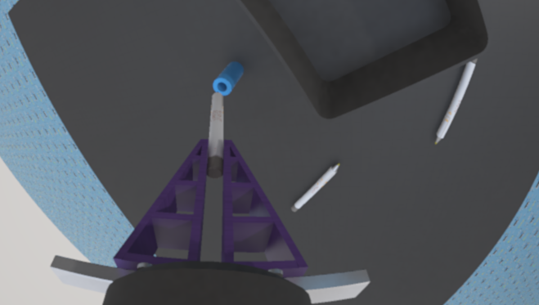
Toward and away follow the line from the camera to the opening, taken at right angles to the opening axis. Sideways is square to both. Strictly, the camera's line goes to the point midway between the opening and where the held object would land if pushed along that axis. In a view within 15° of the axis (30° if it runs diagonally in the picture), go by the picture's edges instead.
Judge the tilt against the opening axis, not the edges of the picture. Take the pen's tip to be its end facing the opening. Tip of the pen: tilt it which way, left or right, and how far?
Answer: 13.2° to the right

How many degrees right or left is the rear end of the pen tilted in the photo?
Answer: 13.2° right.

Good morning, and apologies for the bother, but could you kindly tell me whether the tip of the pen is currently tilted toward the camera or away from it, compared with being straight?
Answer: Away

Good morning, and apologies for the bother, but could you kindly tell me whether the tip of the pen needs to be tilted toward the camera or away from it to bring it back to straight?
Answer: Toward

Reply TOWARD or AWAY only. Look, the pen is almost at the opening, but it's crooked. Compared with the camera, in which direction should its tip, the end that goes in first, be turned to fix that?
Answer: TOWARD
